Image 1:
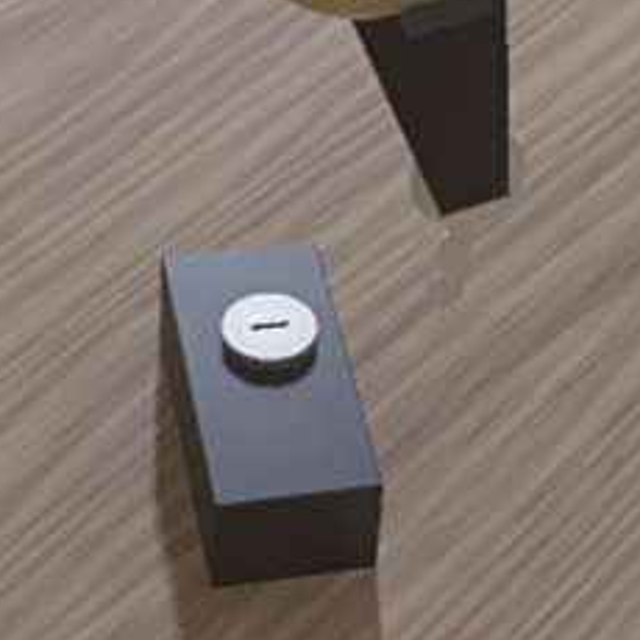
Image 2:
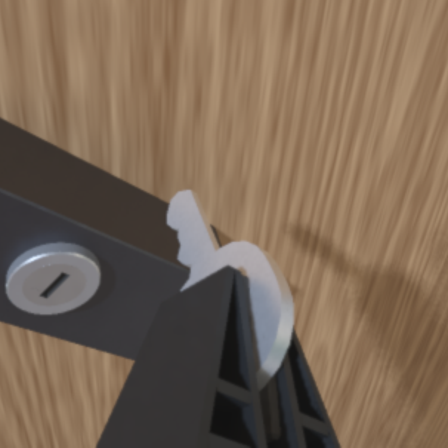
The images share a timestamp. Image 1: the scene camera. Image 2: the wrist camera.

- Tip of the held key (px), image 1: [440, 305]
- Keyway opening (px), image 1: [269, 325]
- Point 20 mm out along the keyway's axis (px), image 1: [273, 259]
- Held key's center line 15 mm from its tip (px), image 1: [451, 252]
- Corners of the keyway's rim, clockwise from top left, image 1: [248, 324], [288, 320], [290, 327], [250, 331]
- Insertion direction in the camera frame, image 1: [-0.12, 0.82, 0.56]
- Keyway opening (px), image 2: [54, 285]
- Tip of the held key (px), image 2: [177, 198]
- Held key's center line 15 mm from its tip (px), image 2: [193, 241]
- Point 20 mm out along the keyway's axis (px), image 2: [57, 362]
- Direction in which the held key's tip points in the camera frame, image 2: [-0.27, -0.40, 0.87]
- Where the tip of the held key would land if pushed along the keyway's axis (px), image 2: [173, 184]
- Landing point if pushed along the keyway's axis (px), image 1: [439, 319]
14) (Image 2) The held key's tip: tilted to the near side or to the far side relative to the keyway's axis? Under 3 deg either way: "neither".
Far side
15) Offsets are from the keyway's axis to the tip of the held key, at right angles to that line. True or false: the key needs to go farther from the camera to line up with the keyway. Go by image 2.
True
